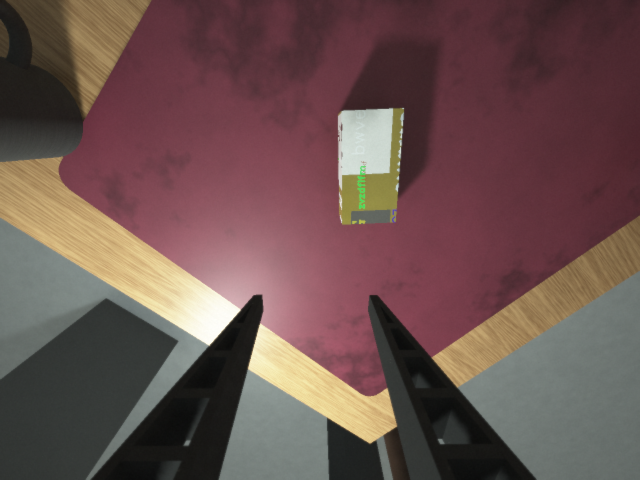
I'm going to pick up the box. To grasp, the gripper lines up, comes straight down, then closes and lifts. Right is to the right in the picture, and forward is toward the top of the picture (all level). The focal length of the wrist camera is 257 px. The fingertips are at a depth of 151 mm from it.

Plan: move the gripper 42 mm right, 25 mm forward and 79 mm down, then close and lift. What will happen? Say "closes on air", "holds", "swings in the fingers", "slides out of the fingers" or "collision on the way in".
holds
